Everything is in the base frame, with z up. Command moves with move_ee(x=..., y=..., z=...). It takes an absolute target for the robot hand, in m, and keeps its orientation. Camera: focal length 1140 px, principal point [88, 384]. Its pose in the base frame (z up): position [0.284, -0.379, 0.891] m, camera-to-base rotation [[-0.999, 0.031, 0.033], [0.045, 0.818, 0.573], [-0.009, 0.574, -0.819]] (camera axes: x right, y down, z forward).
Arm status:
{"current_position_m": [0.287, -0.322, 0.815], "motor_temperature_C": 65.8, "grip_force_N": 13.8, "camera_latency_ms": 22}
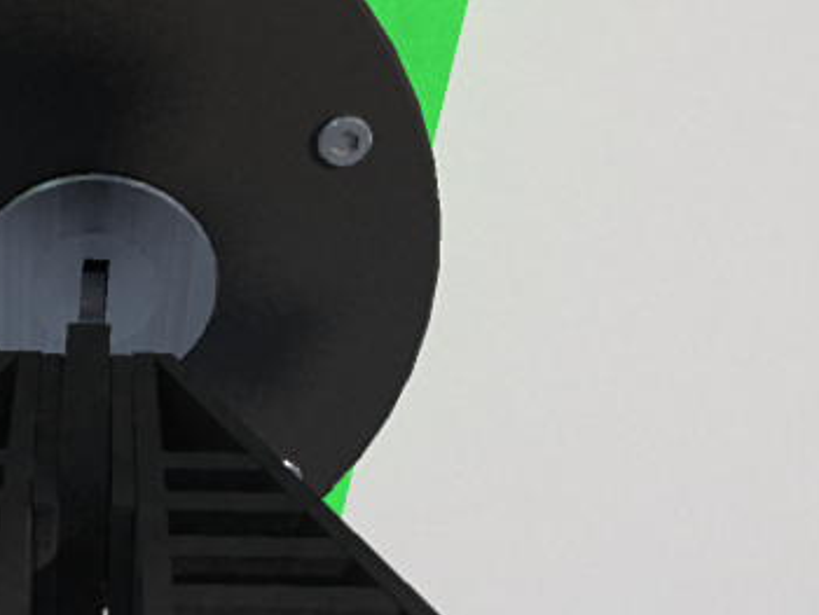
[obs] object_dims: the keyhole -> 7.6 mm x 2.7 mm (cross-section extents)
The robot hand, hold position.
move_ee(x=0.287, y=-0.322, z=0.815)
